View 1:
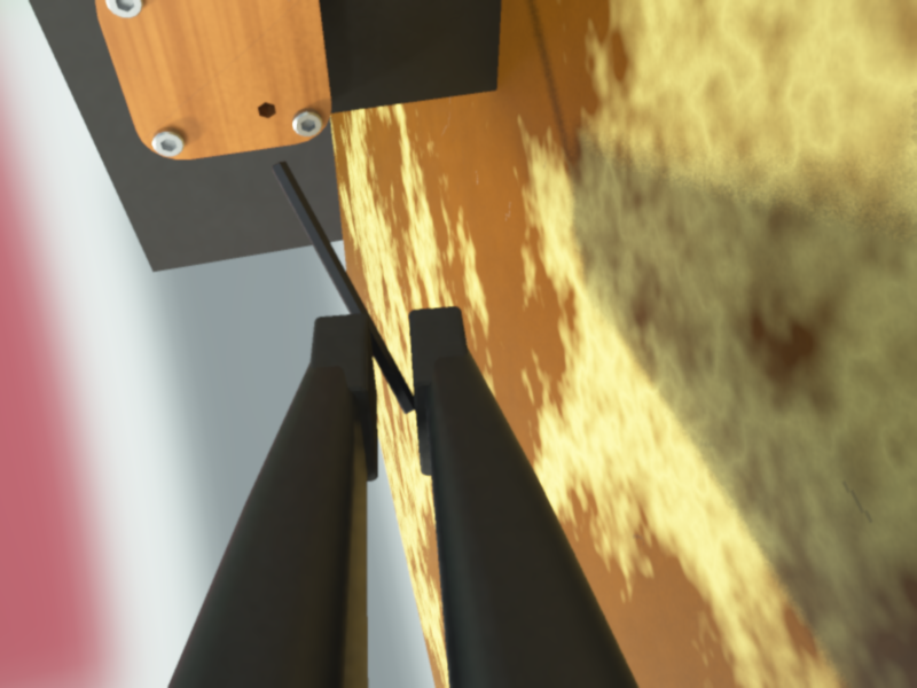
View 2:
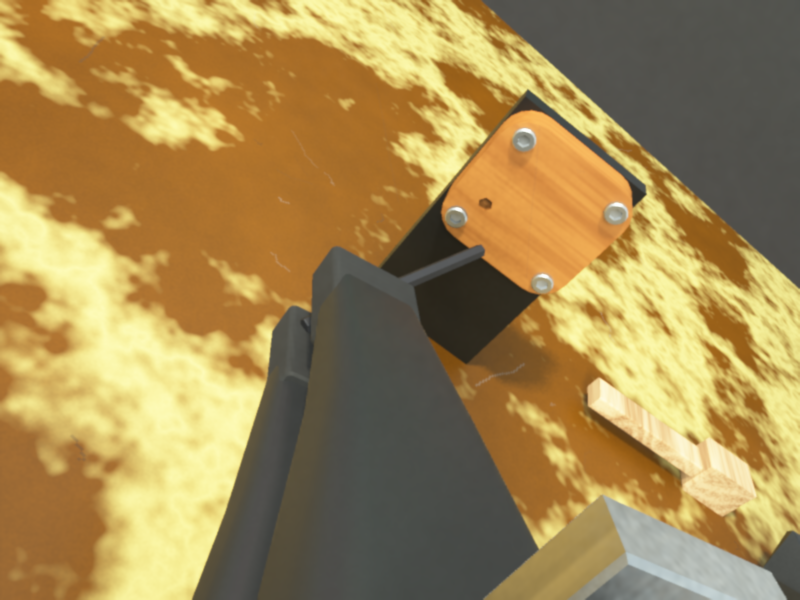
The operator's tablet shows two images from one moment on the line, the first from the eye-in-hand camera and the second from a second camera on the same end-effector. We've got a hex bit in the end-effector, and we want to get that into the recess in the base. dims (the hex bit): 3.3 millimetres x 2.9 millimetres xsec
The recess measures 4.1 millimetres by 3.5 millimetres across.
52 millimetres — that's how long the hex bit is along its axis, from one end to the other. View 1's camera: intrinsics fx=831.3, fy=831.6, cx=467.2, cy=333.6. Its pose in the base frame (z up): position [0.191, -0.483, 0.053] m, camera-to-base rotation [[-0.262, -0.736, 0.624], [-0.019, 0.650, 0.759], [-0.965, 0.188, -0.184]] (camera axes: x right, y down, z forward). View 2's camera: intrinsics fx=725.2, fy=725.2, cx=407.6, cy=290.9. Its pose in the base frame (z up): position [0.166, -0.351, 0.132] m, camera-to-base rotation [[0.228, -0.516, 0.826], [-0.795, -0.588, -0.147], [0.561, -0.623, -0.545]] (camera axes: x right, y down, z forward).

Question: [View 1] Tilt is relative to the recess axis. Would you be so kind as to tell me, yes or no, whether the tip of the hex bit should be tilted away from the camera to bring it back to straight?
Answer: Yes
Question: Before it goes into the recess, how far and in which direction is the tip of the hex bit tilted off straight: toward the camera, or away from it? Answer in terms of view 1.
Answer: 30.3° toward the camera
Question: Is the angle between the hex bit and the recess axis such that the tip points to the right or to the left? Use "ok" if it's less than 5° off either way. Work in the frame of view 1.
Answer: Left
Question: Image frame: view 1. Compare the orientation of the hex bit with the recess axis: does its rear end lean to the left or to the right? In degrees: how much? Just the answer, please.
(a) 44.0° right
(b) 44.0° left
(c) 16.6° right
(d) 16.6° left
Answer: c
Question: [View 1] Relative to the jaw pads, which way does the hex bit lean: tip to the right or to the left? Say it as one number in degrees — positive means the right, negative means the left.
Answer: -24.0
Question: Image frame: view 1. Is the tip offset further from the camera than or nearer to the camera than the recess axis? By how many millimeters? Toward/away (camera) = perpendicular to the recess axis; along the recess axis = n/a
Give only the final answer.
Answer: 3 mm nearer
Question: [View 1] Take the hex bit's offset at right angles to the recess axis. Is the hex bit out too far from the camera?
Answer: No
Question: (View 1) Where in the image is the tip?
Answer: [278, 165]
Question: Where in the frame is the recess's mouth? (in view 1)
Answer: [267, 110]
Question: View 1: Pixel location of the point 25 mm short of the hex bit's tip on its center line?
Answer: [341, 280]
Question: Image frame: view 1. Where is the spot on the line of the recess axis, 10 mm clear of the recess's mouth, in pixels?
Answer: [272, 138]
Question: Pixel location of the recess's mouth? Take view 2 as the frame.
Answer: [485, 204]
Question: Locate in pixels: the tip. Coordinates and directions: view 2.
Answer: [481, 250]
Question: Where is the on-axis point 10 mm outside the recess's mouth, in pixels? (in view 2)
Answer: [479, 220]
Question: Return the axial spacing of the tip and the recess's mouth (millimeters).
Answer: 22
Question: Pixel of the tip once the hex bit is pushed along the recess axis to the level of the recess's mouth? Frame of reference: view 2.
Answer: [493, 211]
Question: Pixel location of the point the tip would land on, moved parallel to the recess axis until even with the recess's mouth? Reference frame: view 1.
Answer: [265, 98]
